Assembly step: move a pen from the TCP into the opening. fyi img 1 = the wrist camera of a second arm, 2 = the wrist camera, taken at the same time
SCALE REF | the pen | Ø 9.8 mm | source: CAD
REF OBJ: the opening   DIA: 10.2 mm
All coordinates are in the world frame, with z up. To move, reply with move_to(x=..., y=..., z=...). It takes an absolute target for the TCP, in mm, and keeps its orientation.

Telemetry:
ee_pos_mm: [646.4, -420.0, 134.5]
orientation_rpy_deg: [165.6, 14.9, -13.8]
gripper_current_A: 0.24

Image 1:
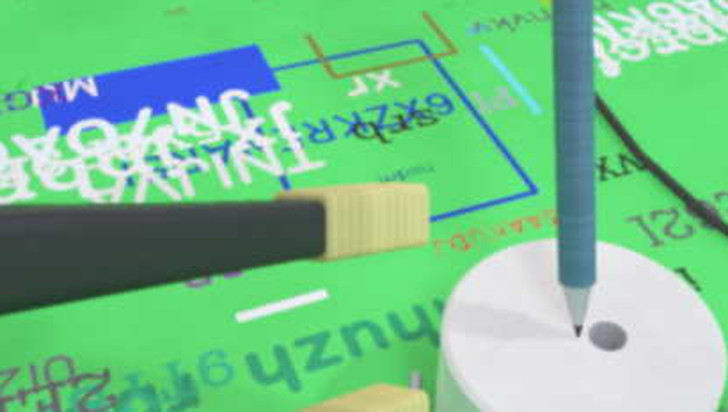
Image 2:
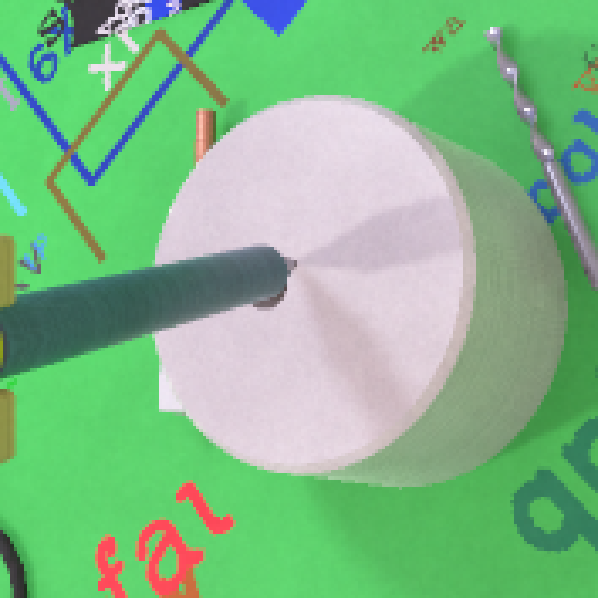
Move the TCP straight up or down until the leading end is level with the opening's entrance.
move_to(x=646.4, y=-420.0, z=134.2)
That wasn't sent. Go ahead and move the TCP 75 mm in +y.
move_to(x=646.4, y=-345.0, z=134.5)
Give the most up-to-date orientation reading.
[165.6, 14.9, -13.8]
